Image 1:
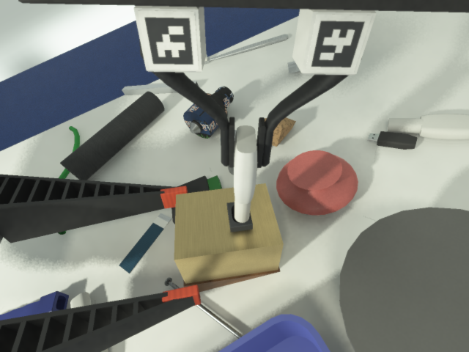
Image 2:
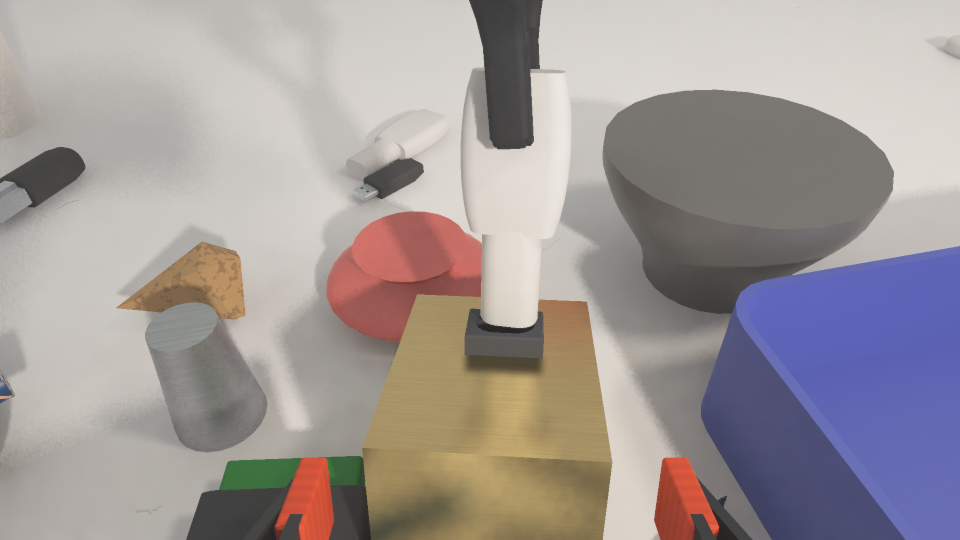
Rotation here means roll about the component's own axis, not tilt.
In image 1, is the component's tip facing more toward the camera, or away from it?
Away
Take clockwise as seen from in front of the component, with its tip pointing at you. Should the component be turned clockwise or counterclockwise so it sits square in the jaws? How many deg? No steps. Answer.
0°
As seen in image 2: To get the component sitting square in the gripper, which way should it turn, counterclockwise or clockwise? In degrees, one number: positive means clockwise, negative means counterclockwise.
0
